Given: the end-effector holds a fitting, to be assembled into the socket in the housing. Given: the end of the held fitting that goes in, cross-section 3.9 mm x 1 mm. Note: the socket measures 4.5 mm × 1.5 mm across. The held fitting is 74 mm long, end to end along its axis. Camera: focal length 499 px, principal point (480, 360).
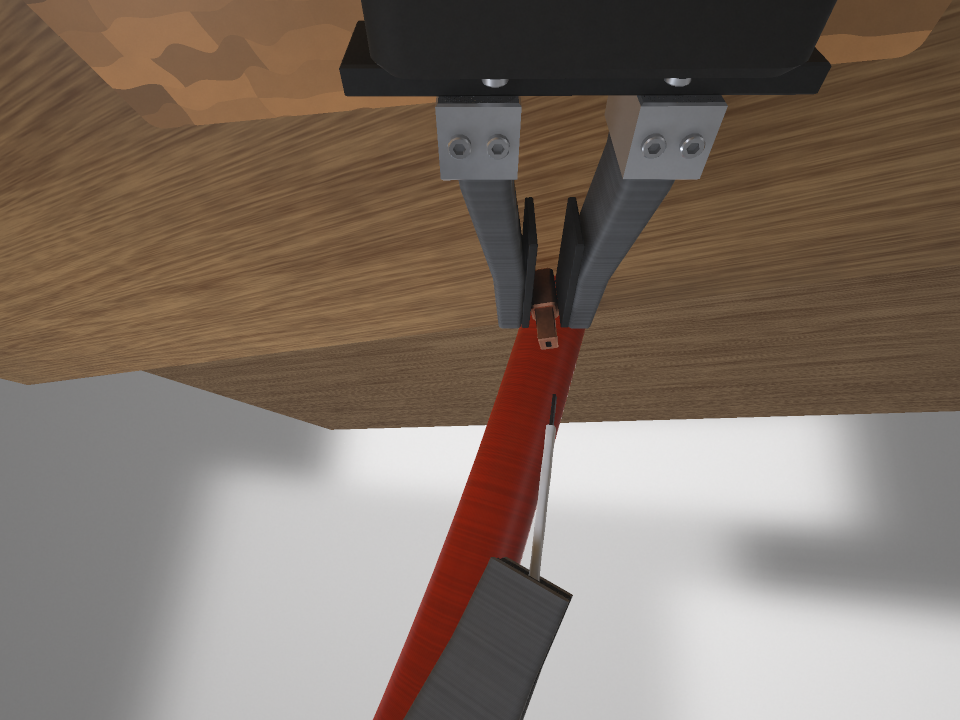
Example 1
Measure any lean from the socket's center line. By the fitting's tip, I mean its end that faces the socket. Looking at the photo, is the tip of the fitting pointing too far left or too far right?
It's pointing too far right.
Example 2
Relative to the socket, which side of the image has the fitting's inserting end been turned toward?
Right
